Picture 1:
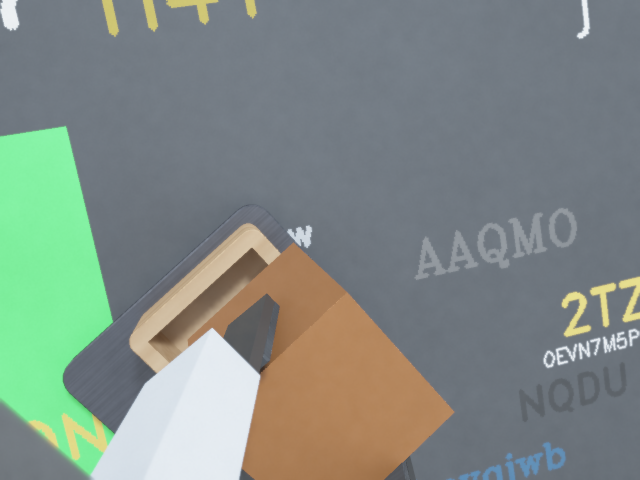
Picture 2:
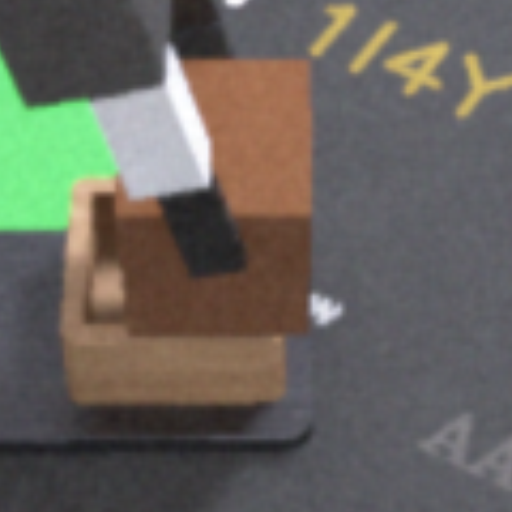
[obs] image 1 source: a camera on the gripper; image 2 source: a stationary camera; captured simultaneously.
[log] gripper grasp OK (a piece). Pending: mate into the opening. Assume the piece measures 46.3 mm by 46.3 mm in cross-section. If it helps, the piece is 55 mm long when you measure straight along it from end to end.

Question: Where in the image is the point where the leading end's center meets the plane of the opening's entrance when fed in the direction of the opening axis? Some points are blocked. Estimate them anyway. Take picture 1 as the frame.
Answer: (284, 332)
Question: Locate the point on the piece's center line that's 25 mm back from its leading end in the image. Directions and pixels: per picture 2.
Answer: (217, 206)
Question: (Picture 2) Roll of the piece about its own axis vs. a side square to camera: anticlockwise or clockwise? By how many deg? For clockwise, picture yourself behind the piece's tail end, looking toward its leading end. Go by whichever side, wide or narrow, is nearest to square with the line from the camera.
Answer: 2.2° clockwise
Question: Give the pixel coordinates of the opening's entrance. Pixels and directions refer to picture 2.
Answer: (175, 255)
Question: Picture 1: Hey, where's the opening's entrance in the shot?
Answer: (247, 342)
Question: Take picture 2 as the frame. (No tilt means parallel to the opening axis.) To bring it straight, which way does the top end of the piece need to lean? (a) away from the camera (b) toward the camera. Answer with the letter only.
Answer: a
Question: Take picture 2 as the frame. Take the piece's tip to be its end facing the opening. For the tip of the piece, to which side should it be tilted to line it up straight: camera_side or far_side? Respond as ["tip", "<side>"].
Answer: ["tip", "camera_side"]
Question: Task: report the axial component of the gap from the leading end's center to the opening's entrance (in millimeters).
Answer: 5.5
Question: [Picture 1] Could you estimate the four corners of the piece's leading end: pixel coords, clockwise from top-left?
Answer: (187, 339), (293, 242), (376, 333), (280, 424)
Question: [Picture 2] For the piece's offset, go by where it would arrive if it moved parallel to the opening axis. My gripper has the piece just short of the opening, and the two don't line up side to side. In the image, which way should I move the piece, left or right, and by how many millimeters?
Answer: Left, 11.3 mm
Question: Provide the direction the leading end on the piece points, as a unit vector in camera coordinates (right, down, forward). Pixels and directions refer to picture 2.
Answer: [-0.04, 0.55, 0.84]
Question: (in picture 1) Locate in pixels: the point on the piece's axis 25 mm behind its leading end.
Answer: (304, 368)
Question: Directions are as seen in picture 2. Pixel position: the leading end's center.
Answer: (219, 260)
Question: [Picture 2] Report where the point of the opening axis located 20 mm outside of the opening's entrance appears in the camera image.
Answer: (173, 205)
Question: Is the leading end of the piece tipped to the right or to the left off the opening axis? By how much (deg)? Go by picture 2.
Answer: 0.3° right
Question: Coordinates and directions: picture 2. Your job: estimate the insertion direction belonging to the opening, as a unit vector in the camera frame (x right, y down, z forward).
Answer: [-0.04, 0.66, 0.75]
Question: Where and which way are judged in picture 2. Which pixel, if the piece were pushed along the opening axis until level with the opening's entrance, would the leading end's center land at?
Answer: (219, 274)
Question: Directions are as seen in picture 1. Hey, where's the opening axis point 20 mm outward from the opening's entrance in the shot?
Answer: (251, 361)
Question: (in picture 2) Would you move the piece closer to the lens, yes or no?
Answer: No
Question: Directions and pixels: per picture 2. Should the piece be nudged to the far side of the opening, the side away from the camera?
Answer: Yes
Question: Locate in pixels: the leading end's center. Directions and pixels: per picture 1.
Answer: (286, 336)
